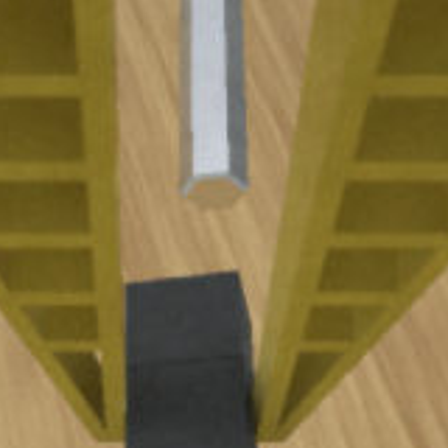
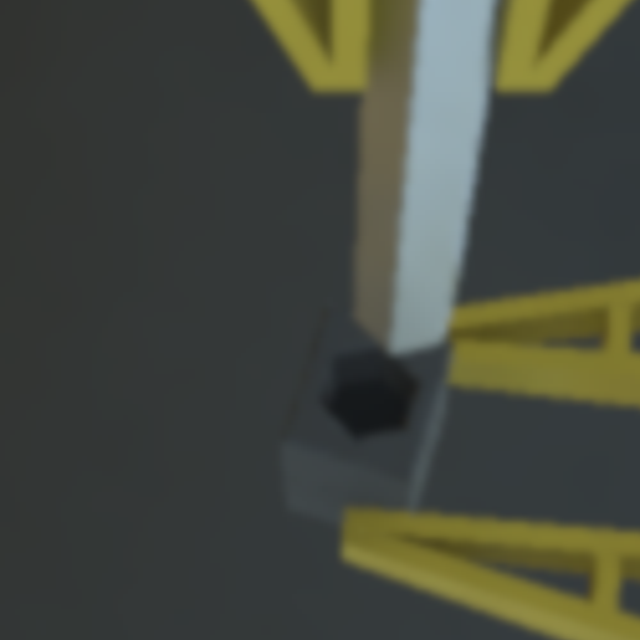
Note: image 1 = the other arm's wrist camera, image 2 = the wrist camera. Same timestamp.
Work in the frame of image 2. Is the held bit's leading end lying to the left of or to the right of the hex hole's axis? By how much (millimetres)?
right, 2.5 mm
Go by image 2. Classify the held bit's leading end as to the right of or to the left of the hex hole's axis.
right
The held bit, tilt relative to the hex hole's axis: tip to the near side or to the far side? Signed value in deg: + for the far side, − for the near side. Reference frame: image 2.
-1
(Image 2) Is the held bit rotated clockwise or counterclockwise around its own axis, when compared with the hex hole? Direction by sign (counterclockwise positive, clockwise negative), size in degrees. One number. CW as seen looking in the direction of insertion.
2
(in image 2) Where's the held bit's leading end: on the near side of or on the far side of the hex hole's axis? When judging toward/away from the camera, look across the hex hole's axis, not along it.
far side
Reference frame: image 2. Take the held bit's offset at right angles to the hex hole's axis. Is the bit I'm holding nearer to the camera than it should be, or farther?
It's farther than it should be.
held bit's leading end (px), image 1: (214, 194)
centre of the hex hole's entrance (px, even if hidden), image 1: (189, 300)
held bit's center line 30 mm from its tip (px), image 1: (210, 6)
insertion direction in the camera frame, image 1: [0.00, 0.90, -0.44]
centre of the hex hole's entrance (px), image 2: (368, 390)
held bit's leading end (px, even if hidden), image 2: (404, 308)
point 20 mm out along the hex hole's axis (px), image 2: (371, 315)
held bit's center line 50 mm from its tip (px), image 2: (432, 21)
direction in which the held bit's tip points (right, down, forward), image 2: [0.01, 0.45, 0.89]
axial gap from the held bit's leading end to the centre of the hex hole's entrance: 13.3 mm
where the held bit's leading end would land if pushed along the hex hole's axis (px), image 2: (400, 358)
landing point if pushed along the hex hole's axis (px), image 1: (217, 289)
